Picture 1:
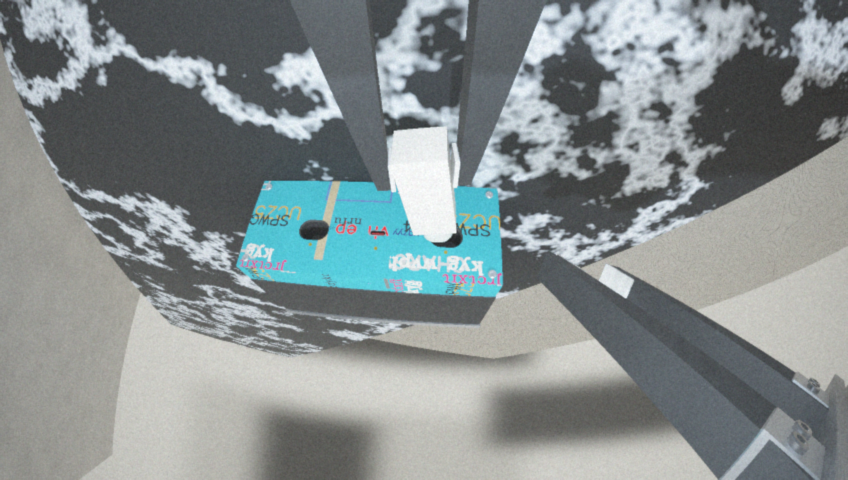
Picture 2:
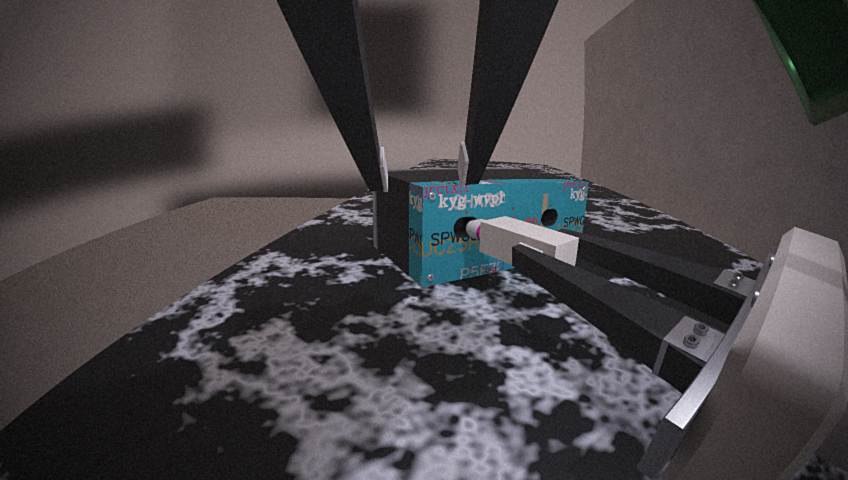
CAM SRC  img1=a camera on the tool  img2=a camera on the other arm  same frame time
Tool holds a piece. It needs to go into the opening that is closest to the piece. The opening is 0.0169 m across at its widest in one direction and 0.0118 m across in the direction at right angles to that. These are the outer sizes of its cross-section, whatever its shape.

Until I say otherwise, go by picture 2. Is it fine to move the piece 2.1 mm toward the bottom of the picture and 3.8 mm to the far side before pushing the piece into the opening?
Not yet. That move goes the wrong way. Tilt the piece's back end 3 degrees toward the bottom of the picture and 7 degrees to the near side, pivoting on its tip. Roll it 2 degrees clockwise, as seen from its back end. Shift the piece 2.1 mm toward the bottom of the picture and 3.8 mm to the near side. Then slide it straight in.
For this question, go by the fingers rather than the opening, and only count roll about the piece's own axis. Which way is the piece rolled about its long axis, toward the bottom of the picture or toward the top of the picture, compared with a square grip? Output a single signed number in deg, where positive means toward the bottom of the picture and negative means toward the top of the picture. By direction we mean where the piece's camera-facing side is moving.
-6
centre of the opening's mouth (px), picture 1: [446, 236]
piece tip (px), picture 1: [438, 235]
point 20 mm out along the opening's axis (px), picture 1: [448, 217]
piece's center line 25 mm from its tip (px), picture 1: [433, 209]
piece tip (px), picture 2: [473, 226]
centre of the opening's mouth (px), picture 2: [466, 227]
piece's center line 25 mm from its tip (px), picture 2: [502, 236]
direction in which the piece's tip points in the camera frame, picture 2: [-0.55, -0.26, 0.79]
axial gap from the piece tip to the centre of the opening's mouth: 1.8 mm
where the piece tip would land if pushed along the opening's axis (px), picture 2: [471, 226]
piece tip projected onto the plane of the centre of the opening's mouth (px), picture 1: [438, 236]
